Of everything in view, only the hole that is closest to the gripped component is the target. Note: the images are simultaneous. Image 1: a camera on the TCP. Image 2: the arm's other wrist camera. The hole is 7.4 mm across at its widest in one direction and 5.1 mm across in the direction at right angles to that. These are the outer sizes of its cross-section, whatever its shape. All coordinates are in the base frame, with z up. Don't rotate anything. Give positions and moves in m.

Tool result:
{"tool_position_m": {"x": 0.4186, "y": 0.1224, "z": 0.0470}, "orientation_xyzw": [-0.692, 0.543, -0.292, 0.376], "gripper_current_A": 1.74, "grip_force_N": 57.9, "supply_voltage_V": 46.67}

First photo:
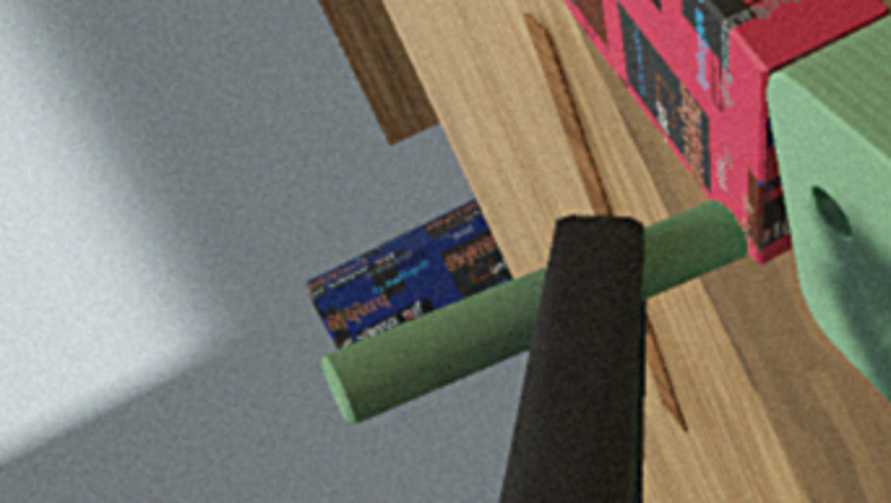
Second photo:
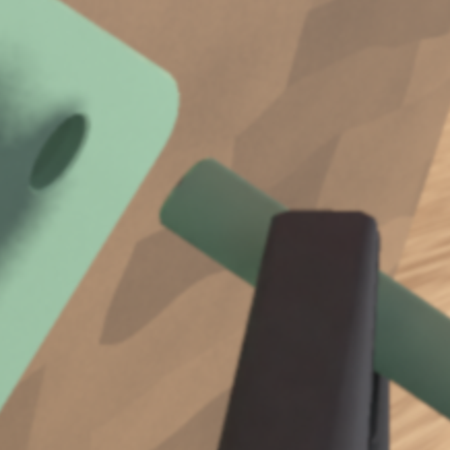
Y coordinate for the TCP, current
0.1224 m
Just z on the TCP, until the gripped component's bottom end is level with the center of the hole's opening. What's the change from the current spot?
{"x": 0.0000, "y": 0.0000, "z": -0.0101}
